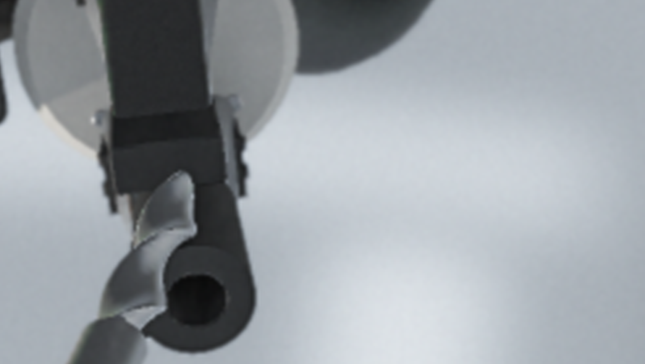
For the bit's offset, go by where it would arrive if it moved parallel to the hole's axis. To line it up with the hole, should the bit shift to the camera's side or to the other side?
the other side
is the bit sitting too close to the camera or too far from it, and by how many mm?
too close to the camera, 19 mm
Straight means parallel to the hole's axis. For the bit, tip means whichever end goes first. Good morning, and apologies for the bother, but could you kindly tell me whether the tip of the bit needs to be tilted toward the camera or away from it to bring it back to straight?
Away
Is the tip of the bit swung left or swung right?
It's swung right.
